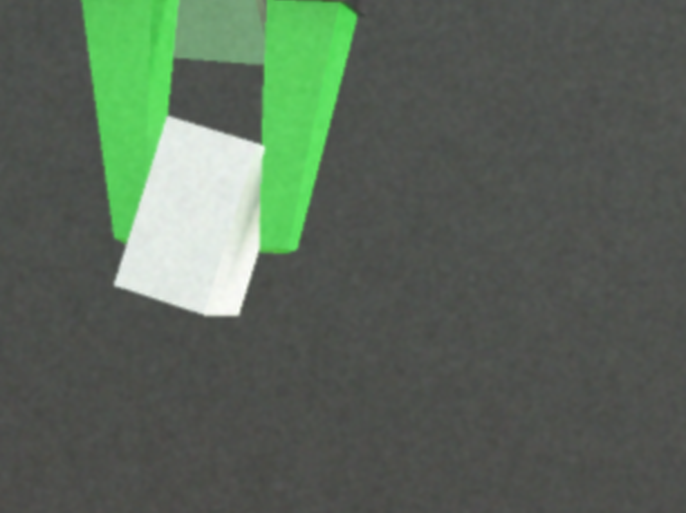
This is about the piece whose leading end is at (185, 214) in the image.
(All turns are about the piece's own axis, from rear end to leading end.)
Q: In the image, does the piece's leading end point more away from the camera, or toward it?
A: toward
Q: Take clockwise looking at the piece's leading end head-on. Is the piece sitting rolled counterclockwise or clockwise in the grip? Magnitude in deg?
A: 14 degrees clockwise
